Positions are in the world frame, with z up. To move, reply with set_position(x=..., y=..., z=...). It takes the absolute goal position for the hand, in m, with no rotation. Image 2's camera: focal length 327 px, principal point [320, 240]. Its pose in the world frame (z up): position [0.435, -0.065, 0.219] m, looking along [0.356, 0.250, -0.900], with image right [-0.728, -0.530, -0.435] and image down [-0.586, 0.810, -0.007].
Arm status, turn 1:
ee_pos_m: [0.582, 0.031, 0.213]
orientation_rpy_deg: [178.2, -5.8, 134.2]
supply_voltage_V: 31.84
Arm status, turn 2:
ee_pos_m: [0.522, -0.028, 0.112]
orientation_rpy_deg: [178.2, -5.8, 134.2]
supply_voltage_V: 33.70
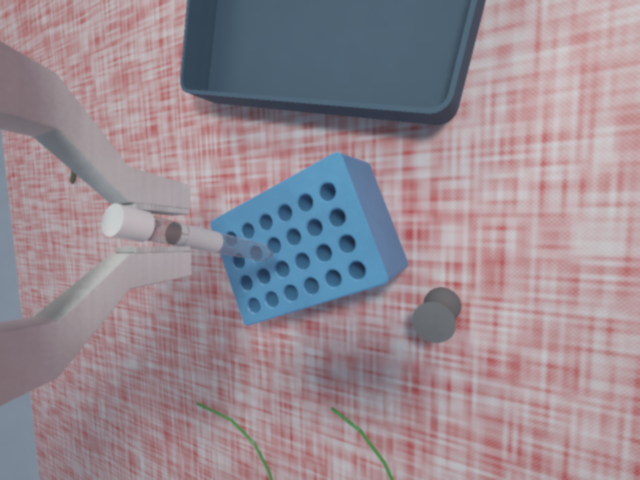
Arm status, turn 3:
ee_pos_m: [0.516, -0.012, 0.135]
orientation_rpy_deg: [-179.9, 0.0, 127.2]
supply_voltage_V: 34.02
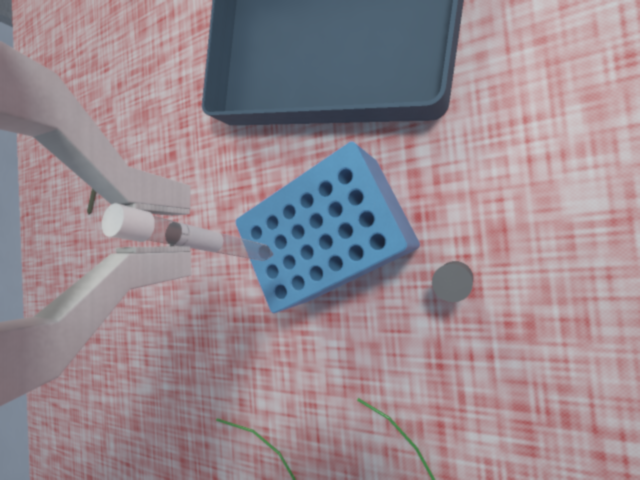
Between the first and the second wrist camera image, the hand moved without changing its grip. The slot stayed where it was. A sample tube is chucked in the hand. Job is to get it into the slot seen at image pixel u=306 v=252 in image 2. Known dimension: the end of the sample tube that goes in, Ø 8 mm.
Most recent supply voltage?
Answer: 34.02 V
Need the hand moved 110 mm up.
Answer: set_position(x=0.516, y=-0.012, z=0.245)
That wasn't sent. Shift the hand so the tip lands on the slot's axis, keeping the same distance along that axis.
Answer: set_position(x=0.516, y=-0.012, z=0.135)
